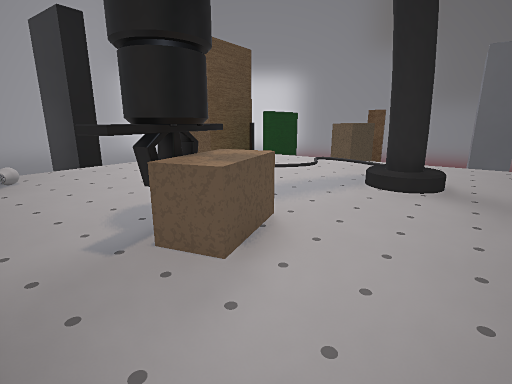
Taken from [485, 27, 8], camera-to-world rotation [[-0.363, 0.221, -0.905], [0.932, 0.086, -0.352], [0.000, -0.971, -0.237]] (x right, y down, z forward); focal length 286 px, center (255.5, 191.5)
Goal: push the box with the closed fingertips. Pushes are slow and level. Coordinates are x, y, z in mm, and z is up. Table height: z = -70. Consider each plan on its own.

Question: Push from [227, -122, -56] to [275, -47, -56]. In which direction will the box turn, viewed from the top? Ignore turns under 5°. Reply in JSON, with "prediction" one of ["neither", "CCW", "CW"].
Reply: {"prediction": "CW"}

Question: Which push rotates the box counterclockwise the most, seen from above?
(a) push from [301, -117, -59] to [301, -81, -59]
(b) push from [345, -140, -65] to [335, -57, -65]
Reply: (b)
